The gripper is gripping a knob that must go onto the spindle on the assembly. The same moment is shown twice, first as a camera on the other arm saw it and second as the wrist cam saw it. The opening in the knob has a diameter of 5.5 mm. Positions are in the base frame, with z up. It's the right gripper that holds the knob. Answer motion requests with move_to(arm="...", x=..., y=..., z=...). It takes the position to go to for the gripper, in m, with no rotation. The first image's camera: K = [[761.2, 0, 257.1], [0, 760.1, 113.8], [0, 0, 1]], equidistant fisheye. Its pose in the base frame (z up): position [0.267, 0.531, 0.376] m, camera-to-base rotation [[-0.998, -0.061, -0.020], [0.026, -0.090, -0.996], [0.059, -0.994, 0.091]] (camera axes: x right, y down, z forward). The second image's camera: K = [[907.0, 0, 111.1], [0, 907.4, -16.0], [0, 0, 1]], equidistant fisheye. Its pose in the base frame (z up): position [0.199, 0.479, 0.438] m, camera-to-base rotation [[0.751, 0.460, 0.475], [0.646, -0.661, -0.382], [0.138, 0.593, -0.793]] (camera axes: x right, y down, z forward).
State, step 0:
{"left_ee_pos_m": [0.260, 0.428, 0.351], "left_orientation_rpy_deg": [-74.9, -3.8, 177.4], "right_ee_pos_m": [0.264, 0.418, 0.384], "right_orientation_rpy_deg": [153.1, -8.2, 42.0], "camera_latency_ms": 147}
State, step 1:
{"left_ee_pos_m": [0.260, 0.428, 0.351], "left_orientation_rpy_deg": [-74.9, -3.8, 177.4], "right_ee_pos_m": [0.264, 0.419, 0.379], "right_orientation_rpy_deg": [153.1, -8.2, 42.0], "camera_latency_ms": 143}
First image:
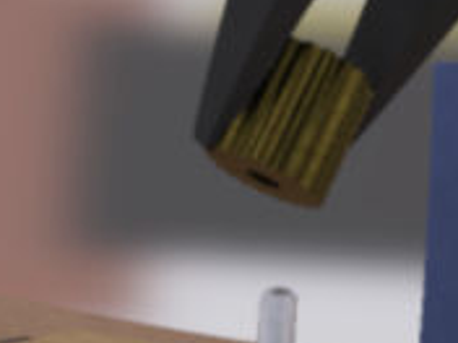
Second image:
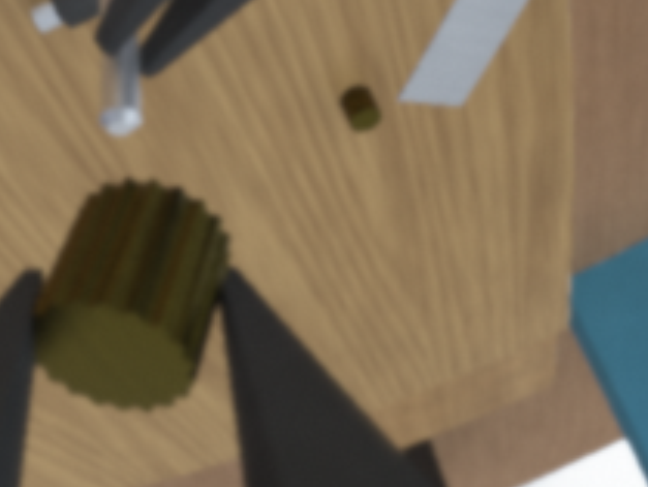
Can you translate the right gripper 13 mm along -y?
move_to(arm="right", x=0.264, y=0.406, z=0.379)
